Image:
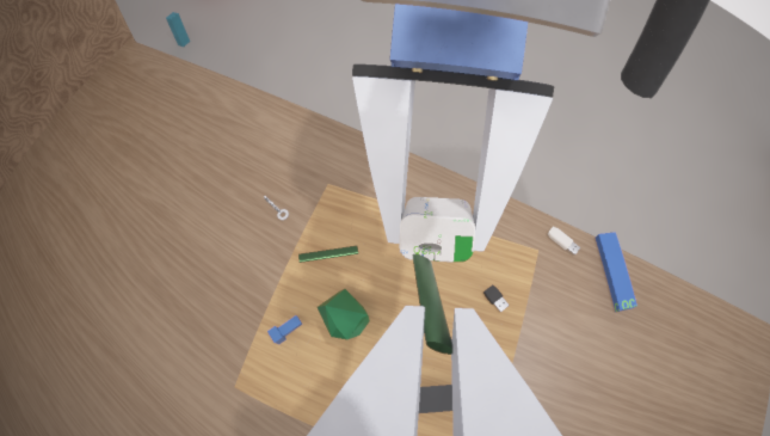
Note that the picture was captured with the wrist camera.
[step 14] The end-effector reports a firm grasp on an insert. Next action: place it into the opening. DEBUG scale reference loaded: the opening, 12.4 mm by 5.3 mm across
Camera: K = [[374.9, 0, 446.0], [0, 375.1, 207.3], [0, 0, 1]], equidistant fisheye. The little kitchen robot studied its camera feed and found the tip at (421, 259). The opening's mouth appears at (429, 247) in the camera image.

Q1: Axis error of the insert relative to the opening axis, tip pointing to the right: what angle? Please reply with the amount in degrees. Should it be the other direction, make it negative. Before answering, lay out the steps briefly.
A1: Tip at (421, 259)
50 mm back along its center line: (433, 315)
If it were straight, that would be at (415, 316)
The difference has a component of 18.3 px to the right
At about 2.7 px/mm, that's 18.3 / 2.7 = 6.8 mm
Its tail end leans asin(6.8 / 50) = 8° that way, so its tip points to the left
Final answer: -8
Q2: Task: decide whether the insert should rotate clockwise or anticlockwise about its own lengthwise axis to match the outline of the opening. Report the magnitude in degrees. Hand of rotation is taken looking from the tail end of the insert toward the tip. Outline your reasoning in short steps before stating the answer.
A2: Across its tip, its midline runs from (412, 254) to (431, 263)
Matched to the opening, that would run from (411, 259) to (432, 259)
So it's rolled about 27° clockwise
Final answer: 27° anticlockwise
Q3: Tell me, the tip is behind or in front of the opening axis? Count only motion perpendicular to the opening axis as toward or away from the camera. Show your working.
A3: Tip at (421, 259), opening at (429, 247)
Gap along the axis ≈ 11.2 mm
Pushed straight in, it lands at (423, 249)
Its miss has a component of 2.8 px away from the viewer
Scale that way ≈ 1.77 px/mm
Offset = 2.8 / 1.77 = 1.6 mm
Final answer: Behind
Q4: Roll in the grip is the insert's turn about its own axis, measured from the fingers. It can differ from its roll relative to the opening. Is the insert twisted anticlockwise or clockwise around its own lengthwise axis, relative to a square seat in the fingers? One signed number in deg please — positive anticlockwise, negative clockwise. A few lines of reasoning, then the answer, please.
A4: Across its tip, its midline runs from (412, 254) to (431, 263)
Square in the fingers, that would run from (411, 259) to (432, 259)
So it's rolled about 27° clockwise
Final answer: -27
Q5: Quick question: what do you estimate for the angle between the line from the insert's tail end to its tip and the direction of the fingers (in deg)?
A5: 8
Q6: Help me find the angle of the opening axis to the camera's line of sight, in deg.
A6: 24
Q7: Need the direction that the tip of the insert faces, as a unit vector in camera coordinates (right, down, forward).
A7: [-0.14, -0.30, 0.94]
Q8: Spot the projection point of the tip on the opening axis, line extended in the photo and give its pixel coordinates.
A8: (429, 257)
